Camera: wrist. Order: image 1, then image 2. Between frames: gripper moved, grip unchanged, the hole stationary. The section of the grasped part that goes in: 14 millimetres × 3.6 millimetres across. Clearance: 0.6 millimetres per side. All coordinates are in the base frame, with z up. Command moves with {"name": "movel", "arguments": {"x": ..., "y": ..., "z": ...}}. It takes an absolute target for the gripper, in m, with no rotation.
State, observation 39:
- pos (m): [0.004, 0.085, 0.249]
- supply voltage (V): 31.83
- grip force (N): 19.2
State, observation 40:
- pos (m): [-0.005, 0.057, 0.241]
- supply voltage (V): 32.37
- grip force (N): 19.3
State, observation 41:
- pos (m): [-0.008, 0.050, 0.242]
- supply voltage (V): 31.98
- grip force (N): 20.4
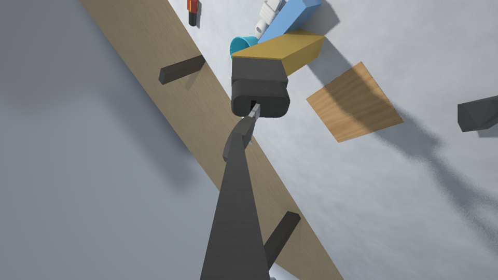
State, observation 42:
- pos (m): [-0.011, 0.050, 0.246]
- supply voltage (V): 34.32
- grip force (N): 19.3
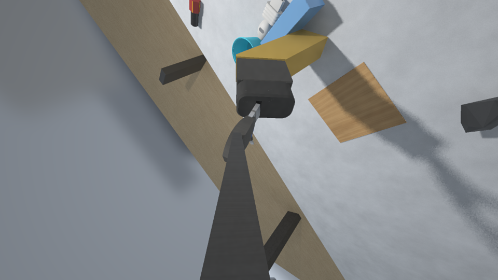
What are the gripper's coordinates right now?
[-0.011, 0.050, 0.246]

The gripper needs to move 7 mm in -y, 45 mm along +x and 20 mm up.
{"name": "movel", "arguments": {"x": 0.034, "y": 0.043, "z": 0.266}}

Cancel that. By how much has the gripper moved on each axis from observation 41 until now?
[-0.003, 0.000, 0.004]
